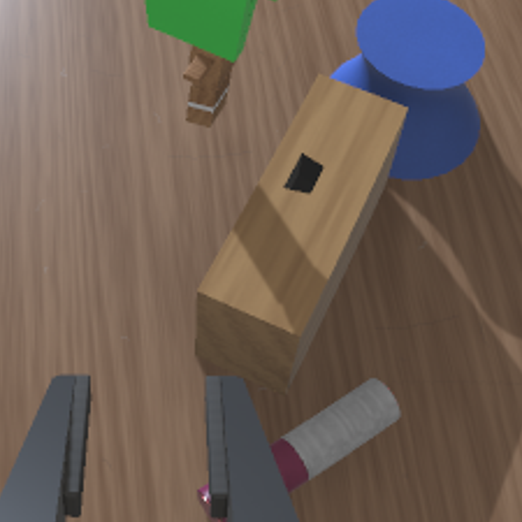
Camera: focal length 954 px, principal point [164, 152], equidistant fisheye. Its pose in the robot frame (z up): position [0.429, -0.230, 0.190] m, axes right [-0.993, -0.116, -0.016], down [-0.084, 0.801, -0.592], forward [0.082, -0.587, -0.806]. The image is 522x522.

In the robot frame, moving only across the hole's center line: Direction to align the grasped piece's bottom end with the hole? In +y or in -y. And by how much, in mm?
+y, 8.2 mm
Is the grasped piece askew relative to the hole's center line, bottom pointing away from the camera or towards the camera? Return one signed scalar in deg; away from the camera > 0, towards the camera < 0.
-3
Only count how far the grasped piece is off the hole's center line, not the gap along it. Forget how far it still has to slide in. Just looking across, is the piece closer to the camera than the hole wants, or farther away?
farther away
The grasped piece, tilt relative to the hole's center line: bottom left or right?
left
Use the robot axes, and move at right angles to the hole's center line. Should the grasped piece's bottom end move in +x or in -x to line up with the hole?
-x
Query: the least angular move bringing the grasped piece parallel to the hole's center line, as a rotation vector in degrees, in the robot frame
[-3, 5, 0]
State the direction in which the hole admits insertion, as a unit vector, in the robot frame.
[0.00, 0.00, -1.00]
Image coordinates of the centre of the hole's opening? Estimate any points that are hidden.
[305, 175]
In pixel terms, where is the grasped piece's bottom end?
[206, 112]
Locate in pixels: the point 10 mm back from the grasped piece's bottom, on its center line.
[212, 79]
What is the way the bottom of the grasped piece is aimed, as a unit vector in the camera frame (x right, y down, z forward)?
[-0.07, 0.62, 0.78]
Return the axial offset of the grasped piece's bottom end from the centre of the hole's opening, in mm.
7.7 mm
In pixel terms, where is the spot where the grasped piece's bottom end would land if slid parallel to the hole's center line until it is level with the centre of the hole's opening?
[206, 134]
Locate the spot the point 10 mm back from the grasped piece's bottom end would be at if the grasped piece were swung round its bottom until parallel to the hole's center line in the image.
[207, 80]
